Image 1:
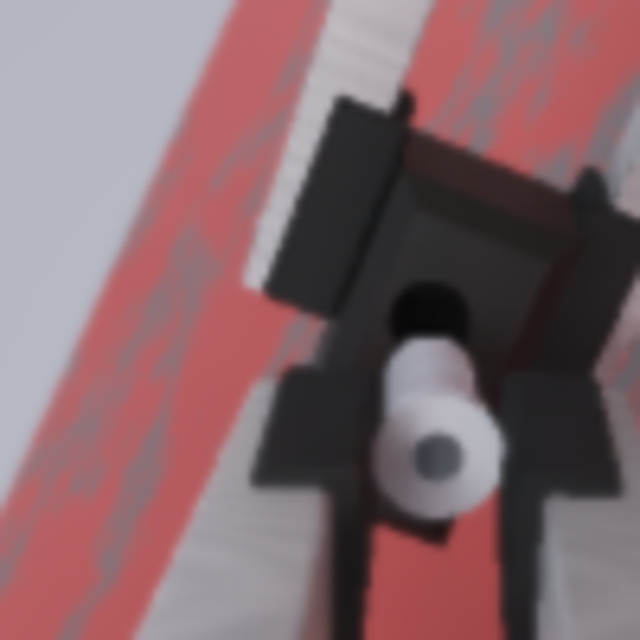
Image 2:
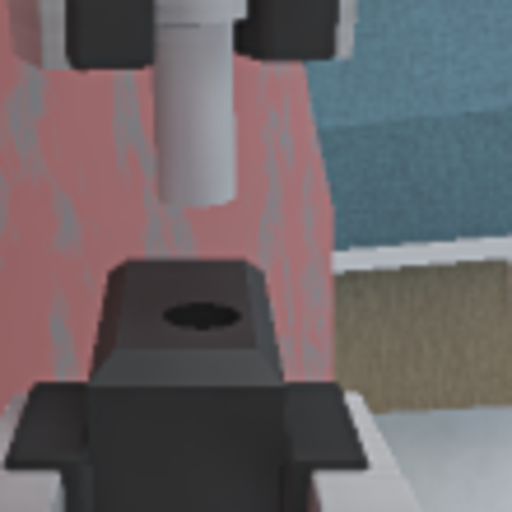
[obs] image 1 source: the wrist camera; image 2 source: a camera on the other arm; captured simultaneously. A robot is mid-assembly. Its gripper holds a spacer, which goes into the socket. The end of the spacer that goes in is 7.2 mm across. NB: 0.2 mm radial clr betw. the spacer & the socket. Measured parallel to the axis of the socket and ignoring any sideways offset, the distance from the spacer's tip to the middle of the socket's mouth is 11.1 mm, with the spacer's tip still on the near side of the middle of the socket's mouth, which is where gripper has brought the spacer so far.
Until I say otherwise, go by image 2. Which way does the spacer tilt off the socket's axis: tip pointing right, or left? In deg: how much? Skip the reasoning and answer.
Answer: Right, 2°
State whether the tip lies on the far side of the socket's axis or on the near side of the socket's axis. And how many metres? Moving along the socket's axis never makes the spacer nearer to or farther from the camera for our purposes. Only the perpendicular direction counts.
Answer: Far side, 0.0015 m
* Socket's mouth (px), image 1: (429, 320)
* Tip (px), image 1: (429, 378)
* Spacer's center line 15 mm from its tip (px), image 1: (436, 444)
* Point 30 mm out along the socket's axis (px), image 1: (429, 443)
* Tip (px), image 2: (196, 196)
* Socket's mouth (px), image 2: (202, 315)
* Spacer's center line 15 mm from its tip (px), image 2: (190, 25)
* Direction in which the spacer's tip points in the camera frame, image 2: [0.03, 0.89, 0.46]
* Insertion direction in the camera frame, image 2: [0.00, 0.89, 0.45]
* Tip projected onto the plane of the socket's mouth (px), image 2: (195, 310)
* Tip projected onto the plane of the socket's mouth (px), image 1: (429, 337)
